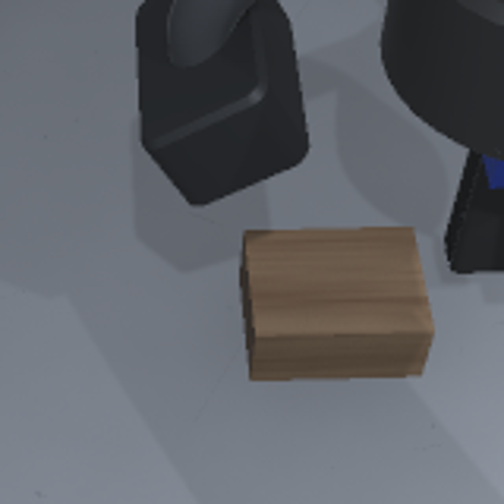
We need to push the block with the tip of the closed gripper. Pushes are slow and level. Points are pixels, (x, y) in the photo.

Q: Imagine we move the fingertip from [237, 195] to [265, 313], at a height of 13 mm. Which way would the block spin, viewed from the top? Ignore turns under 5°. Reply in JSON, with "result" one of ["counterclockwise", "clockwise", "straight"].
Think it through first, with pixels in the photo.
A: In the photo, it goes mostly down.
The center of mass is at [332, 303]. Projected to the push's height, it's at [333, 295].
The push's line passes left of the center of mass.
Pushing down, left of the center of mass, turns it counterclockwise.
Answer: {"result": "counterclockwise"}
